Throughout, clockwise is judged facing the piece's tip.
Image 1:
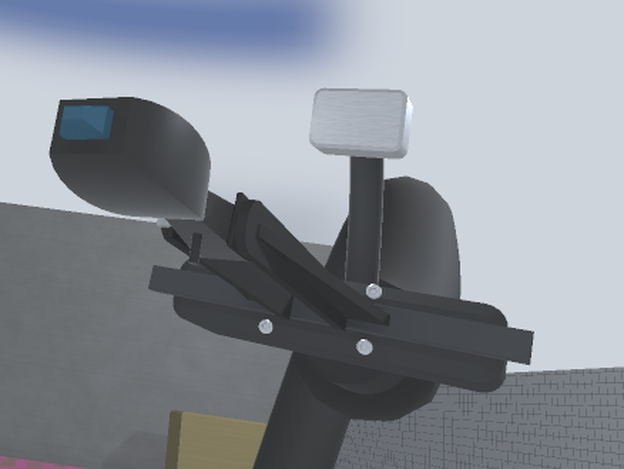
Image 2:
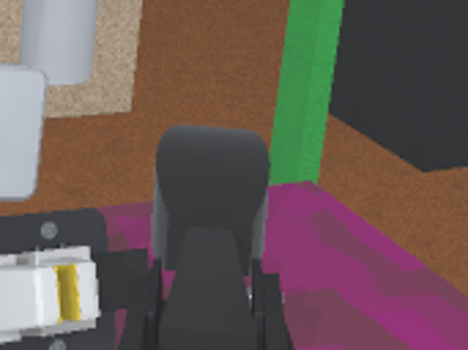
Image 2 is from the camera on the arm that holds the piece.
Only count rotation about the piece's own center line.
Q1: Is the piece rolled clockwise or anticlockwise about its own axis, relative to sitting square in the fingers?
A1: anticlockwise

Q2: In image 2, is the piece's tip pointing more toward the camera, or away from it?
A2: away

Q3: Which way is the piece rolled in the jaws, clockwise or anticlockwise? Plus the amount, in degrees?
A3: 5° anticlockwise
